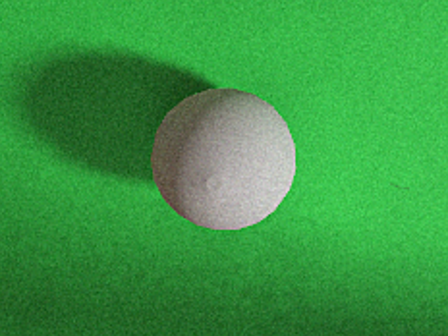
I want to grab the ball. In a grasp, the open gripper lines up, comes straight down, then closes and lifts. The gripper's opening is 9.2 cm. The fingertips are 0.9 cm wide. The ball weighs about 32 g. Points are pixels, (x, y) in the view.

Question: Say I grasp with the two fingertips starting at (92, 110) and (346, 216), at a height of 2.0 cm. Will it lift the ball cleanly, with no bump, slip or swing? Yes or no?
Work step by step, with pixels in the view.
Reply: Way in: clear.
The fingers overlap it by 2.7 cm from their tips.
Width at the pads: 4.6 cm
Once gripped, the pads press on it head-on.
Weight: about 32 g
Center of mass: (225, 159), 0.4 cm horizontally from the middle of where it's gripped
The pads can hold that.
Answer: Yes
